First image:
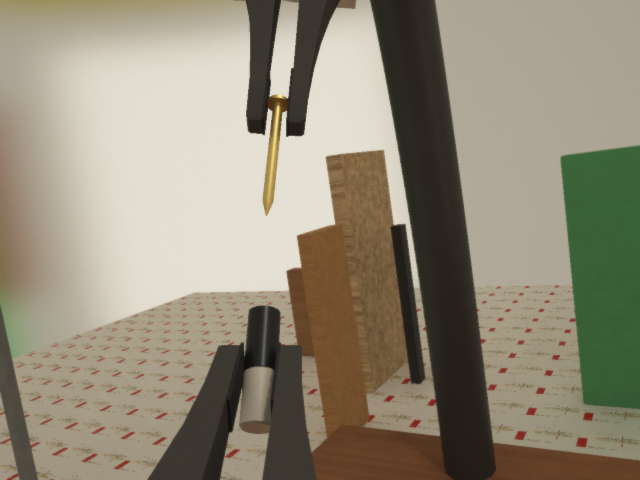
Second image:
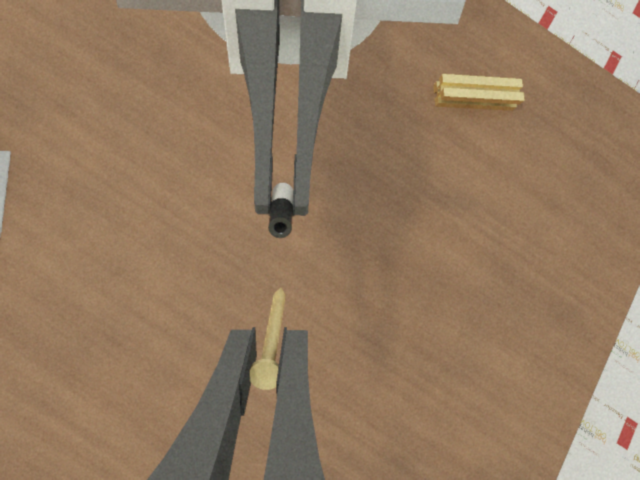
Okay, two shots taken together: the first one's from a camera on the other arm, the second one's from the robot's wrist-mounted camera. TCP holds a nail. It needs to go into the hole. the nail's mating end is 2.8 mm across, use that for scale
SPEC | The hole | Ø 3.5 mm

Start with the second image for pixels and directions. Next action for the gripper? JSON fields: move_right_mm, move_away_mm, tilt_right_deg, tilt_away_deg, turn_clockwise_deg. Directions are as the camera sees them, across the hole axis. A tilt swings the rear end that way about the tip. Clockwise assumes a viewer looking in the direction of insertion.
{"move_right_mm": -1.3, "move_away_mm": -1.6, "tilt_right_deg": 3, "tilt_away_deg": 7, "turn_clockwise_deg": 0}
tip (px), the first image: [266, 215]
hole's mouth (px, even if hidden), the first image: [264, 313]
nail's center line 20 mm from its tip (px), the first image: [273, 148]
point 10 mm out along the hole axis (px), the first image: [267, 272]
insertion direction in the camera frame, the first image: [0.00, 0.81, -0.59]
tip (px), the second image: [280, 288]
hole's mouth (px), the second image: [280, 228]
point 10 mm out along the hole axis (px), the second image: [278, 245]
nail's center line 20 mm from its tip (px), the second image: [273, 331]
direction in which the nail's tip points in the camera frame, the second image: [0.02, -0.38, 0.93]
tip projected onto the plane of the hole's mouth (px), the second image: [284, 233]
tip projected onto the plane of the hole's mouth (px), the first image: [259, 317]
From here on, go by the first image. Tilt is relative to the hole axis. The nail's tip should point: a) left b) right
b
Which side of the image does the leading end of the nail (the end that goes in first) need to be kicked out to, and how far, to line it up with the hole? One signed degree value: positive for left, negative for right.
-2°
